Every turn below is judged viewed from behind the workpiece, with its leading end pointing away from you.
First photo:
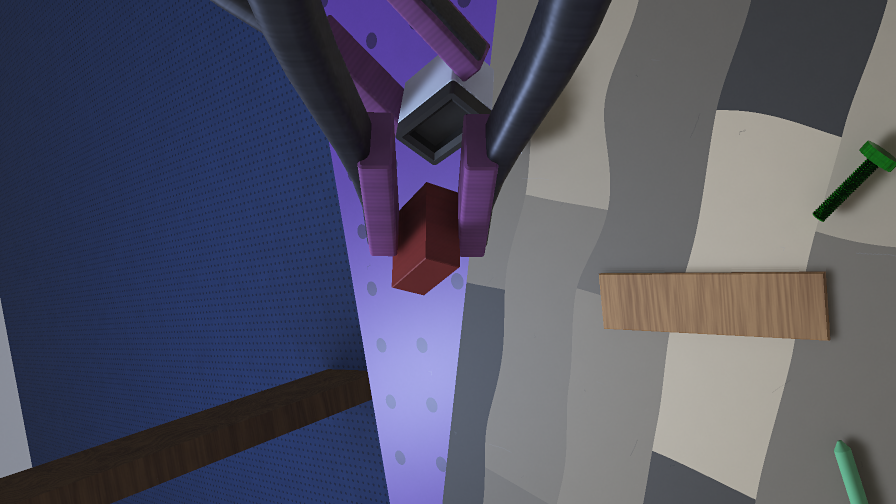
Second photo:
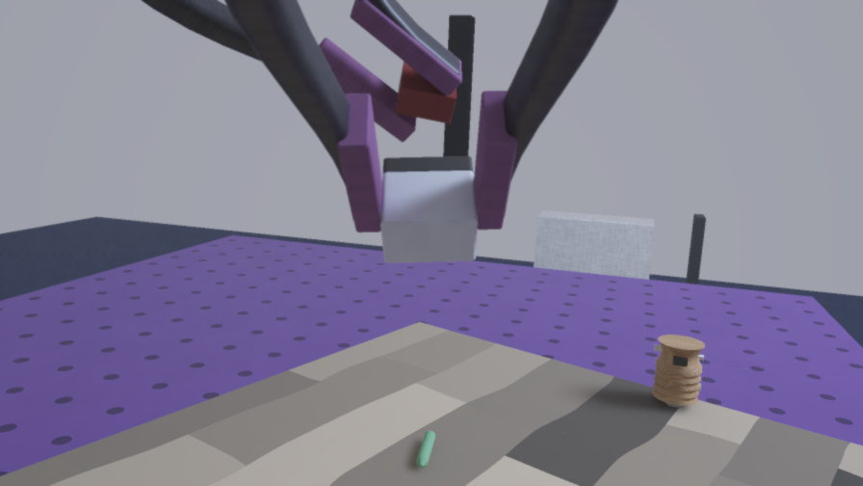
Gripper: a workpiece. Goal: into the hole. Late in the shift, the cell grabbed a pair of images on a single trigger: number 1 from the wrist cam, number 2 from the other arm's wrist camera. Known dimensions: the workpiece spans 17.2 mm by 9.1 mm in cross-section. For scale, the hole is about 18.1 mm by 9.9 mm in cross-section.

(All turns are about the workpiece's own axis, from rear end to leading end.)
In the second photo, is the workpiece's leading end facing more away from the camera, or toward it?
Toward
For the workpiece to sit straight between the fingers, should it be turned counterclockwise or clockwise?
Counterclockwise
